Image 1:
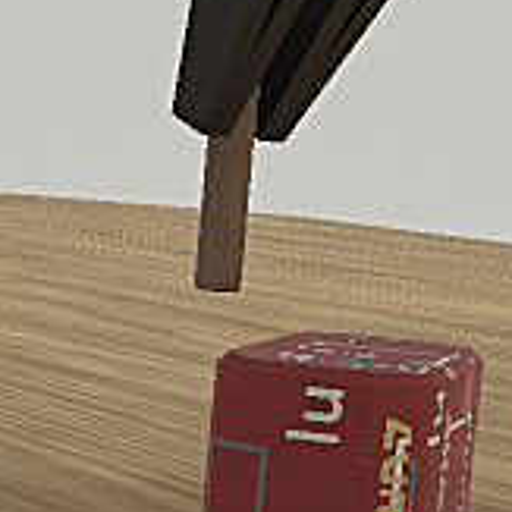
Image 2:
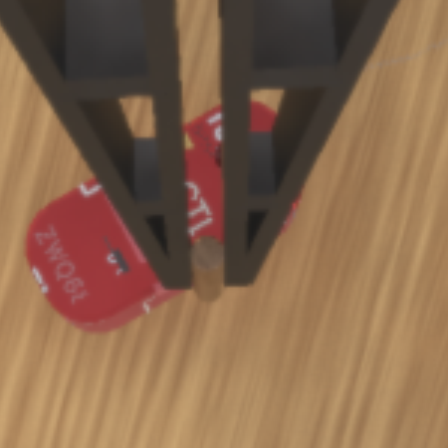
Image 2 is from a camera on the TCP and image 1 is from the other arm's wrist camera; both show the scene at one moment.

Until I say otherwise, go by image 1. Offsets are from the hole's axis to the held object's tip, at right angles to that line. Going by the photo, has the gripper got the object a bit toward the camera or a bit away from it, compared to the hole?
A bit away from the camera, 18.7 mm.
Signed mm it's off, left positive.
16.2 mm
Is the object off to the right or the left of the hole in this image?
The left
